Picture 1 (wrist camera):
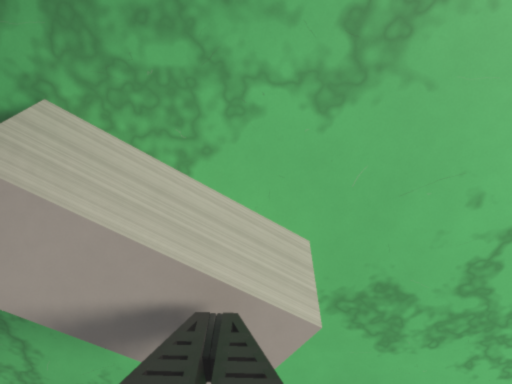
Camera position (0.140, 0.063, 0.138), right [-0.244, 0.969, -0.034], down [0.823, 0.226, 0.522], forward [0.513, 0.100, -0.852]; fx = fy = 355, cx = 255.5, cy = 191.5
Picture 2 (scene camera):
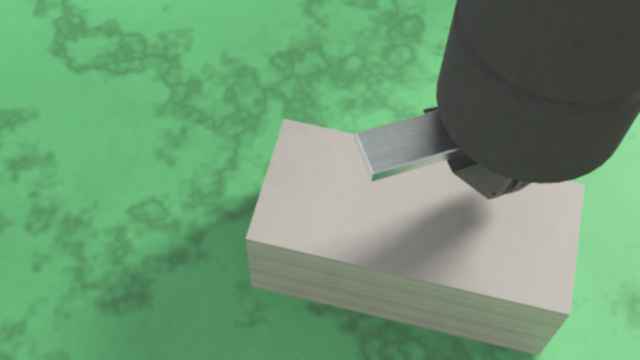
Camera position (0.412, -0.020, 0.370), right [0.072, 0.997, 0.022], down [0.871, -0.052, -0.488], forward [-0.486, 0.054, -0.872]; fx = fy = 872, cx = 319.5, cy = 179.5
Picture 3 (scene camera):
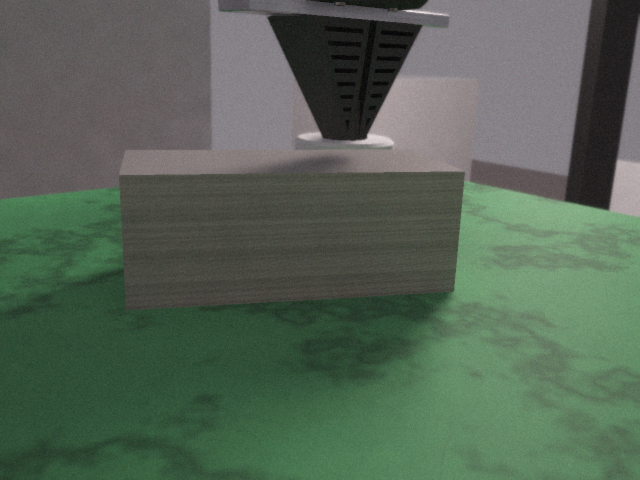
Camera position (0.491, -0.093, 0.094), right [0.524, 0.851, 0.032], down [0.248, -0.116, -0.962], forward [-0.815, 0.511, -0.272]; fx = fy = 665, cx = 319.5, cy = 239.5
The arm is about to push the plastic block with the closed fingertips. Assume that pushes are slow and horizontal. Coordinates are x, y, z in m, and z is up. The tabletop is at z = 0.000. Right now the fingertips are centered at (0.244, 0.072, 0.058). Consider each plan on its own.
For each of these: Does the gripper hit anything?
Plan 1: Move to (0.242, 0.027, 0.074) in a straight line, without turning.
No.
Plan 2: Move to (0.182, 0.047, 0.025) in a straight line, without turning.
Yes.
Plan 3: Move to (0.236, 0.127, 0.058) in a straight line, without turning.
No.
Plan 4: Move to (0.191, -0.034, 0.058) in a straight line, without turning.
No.
